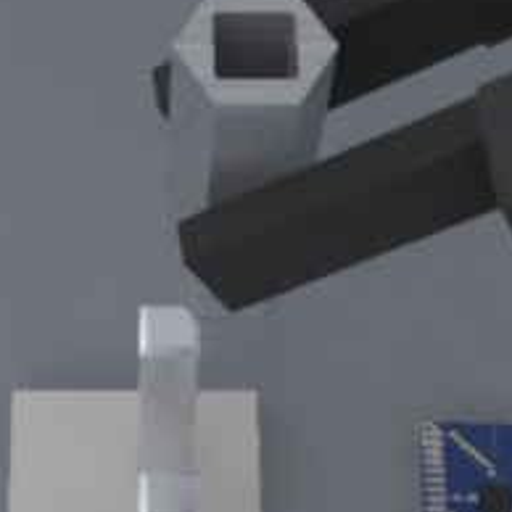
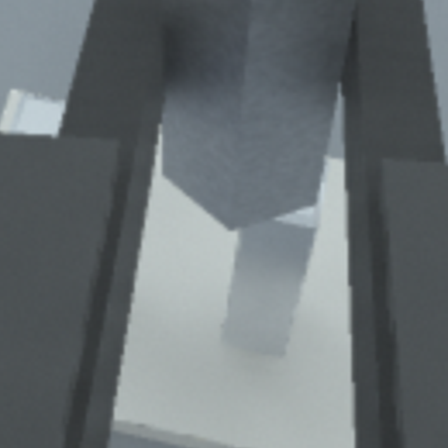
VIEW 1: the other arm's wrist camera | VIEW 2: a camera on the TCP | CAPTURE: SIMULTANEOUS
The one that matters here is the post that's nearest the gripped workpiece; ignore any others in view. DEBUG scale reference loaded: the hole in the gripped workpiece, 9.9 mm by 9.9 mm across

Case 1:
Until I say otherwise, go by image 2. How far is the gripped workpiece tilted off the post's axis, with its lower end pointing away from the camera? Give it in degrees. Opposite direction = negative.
0

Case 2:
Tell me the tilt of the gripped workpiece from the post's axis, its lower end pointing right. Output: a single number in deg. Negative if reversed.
1

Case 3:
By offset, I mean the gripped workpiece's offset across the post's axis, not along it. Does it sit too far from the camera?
No.

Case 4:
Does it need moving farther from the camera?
Yes.
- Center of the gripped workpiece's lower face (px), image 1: (228, 273)
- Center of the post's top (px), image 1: (169, 327)
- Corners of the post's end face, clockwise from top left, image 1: (144, 305), (194, 306), (195, 348), (145, 348)
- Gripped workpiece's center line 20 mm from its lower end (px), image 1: (238, 185)
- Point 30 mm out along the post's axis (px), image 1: (175, 203)
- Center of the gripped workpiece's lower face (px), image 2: (246, 149)
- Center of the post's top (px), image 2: (287, 181)
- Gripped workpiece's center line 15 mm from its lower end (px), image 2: (253, 80)
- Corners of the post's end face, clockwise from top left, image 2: (261, 145), (324, 159), (313, 218), (249, 203)
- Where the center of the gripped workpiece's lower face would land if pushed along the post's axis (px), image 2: (234, 231)
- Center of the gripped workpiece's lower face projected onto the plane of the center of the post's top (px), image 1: (219, 354)
